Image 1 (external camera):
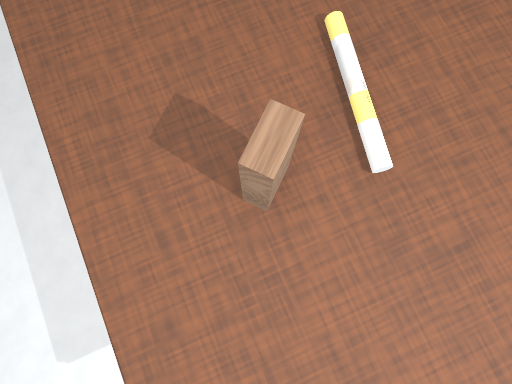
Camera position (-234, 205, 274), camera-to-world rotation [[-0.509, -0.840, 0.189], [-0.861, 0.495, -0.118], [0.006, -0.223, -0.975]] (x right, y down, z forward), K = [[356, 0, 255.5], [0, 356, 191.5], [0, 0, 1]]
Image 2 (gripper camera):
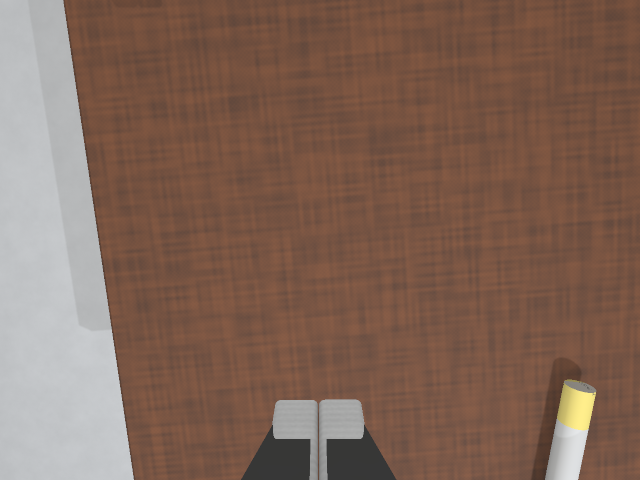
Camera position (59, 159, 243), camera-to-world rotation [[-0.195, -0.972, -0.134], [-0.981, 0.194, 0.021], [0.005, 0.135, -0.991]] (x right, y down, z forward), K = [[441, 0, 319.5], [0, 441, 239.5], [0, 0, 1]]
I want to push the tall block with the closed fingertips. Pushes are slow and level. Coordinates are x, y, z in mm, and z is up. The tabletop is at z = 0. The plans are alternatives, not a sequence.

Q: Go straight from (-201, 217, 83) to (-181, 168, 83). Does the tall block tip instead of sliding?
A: Yes.

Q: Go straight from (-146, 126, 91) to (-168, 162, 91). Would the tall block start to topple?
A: Yes
